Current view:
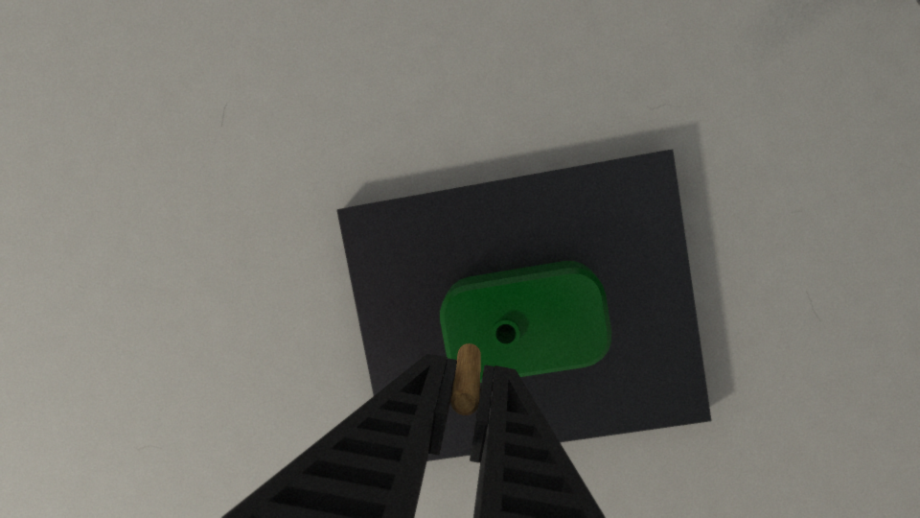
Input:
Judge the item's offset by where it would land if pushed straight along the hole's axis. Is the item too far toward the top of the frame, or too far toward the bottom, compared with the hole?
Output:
Too far toward the top
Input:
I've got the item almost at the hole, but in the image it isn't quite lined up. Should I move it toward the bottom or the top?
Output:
bottom
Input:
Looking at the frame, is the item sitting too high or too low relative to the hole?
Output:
Too high
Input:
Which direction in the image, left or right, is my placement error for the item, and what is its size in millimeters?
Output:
Left, 9.4 mm
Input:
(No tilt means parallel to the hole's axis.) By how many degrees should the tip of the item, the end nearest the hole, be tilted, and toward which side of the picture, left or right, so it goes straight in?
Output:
2° to the right
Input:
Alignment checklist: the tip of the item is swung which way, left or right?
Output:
left
